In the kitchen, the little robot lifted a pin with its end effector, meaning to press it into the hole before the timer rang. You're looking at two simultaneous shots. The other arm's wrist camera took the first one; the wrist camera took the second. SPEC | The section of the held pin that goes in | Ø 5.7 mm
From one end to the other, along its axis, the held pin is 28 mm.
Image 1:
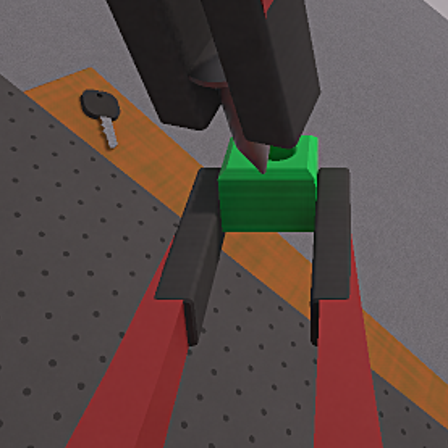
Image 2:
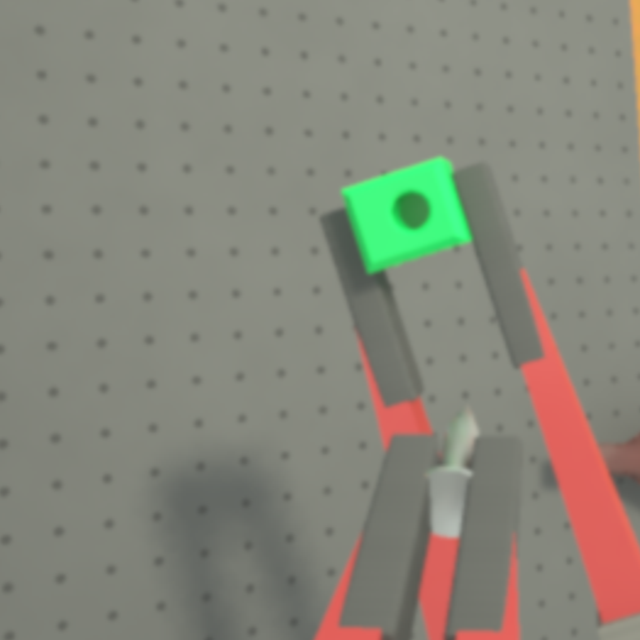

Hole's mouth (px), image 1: (277, 150)
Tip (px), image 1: (263, 171)
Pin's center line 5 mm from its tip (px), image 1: (257, 153)
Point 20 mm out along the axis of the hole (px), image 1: (274, 71)
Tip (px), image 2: (466, 407)
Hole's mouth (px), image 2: (410, 211)
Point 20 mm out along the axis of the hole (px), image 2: (390, 210)
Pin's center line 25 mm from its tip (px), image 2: (451, 492)
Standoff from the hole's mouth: 19.5 mm
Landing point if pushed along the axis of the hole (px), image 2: (477, 388)
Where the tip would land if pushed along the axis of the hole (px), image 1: (268, 265)

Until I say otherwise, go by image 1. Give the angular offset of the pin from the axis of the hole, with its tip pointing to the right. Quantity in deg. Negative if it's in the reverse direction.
8

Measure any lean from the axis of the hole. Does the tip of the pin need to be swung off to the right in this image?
No.

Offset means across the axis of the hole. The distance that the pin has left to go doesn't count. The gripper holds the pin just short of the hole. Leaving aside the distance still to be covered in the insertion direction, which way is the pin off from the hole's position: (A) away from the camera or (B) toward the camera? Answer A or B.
B

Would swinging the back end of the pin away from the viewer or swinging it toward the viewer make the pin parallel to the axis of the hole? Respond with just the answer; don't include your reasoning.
Away

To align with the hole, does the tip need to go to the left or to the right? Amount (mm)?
Right, 2.9 mm

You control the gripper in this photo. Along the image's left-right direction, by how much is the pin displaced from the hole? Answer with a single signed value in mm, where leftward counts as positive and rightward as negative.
+2.9 mm

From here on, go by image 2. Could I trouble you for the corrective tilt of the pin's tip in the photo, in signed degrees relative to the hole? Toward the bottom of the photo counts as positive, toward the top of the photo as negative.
+21°

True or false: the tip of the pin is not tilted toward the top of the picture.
False
